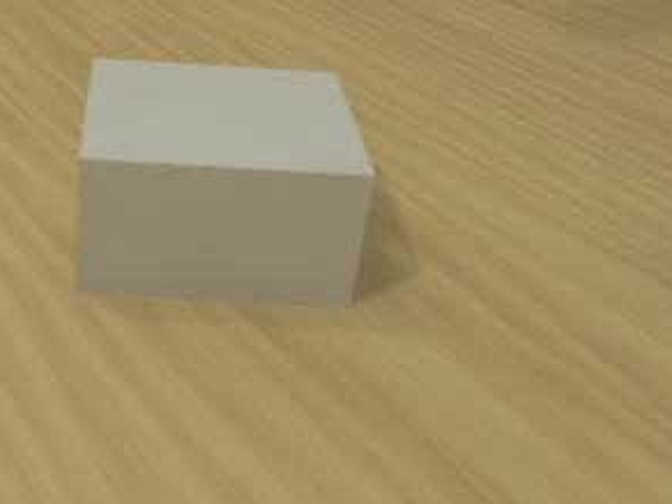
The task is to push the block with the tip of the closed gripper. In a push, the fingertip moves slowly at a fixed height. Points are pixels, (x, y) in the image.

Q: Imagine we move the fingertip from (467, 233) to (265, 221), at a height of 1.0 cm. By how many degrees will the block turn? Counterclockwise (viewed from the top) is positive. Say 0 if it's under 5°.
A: -13
